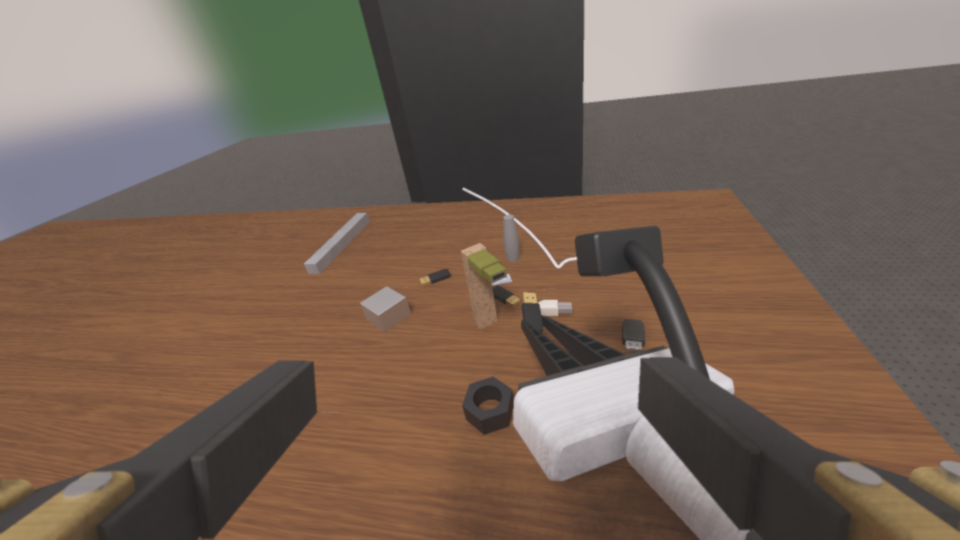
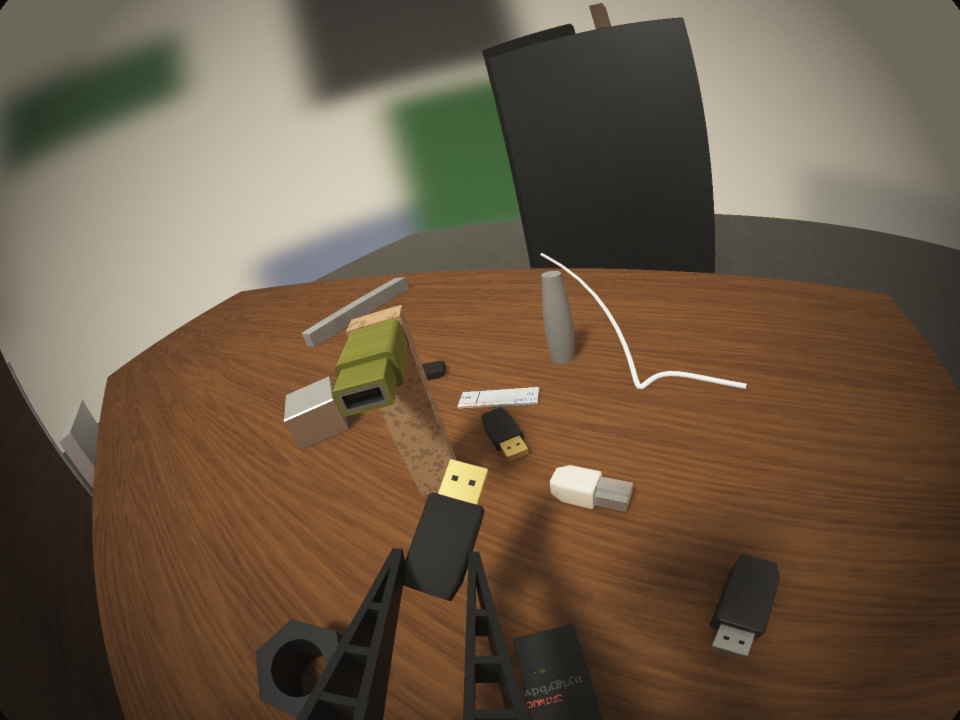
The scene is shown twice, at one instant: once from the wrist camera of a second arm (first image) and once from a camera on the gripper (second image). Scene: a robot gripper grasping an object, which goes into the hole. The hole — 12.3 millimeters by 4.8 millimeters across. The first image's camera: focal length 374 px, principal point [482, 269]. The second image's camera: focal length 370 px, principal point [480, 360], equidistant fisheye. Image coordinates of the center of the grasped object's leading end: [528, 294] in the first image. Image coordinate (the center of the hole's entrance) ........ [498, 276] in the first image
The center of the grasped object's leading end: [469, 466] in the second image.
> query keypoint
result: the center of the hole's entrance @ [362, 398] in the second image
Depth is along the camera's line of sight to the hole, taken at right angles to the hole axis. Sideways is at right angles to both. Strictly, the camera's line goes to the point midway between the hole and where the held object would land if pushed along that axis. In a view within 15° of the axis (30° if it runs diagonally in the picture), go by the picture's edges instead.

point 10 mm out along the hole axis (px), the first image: [504, 281]
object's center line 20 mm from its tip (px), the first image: [531, 312]
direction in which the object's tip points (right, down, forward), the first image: [-0.05, -0.78, 0.62]
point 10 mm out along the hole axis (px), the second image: [357, 418]
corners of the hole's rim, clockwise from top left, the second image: [341, 396], [379, 386], [384, 399], [347, 409]
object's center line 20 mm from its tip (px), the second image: [449, 526]
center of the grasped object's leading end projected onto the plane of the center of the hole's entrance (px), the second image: [466, 447]
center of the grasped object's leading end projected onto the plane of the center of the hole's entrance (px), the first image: [523, 289]
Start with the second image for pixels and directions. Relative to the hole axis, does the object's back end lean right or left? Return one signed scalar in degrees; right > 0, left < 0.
-19.7
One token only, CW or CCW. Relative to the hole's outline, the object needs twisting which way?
CCW
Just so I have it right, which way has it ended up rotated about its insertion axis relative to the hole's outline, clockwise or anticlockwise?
Clockwise
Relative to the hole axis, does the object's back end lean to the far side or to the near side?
far side
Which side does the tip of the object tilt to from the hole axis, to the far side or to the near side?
near side
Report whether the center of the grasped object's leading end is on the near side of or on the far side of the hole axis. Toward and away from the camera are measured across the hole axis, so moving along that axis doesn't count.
far side
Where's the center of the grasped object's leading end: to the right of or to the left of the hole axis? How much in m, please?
0.032 m right
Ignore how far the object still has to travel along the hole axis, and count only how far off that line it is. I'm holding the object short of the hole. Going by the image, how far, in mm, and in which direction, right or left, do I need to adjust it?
32 mm, left
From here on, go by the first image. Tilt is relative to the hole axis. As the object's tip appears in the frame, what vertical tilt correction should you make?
Tip tilted down
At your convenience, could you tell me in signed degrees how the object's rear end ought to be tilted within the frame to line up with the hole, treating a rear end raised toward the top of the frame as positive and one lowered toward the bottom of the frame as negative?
+34.0°
